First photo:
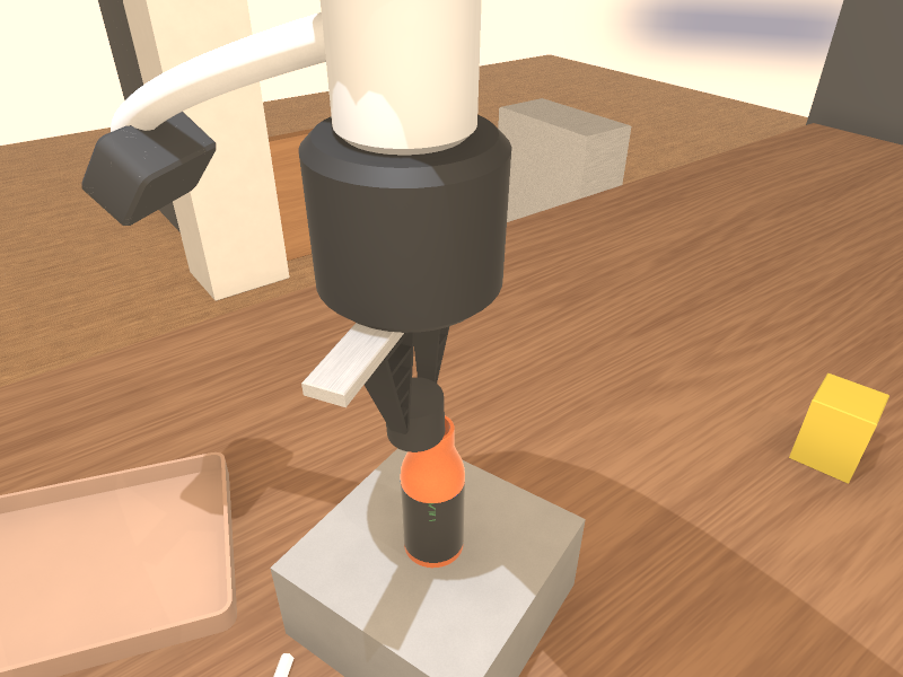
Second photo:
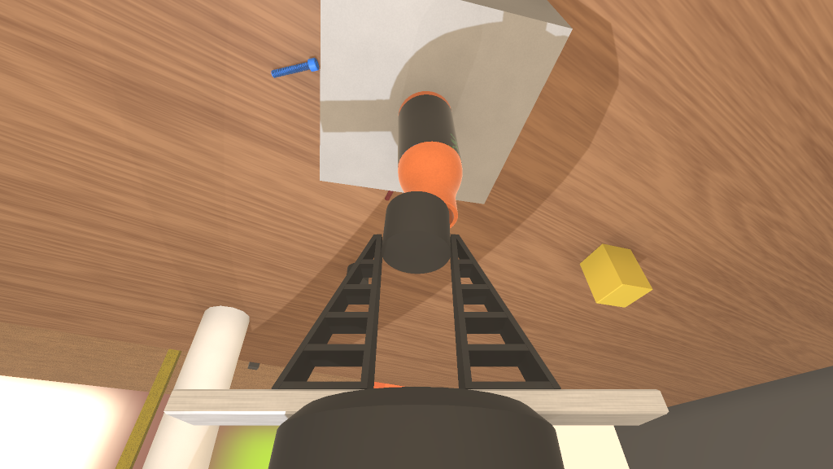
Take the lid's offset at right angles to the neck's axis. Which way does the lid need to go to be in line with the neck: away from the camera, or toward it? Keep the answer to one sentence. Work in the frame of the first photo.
It needs to go away from the camera.
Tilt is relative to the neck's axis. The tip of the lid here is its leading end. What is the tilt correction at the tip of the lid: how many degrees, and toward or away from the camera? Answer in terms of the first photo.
3° toward the camera
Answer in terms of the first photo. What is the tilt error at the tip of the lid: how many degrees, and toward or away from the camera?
3° away from the camera
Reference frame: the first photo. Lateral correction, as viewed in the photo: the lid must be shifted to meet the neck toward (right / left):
Right
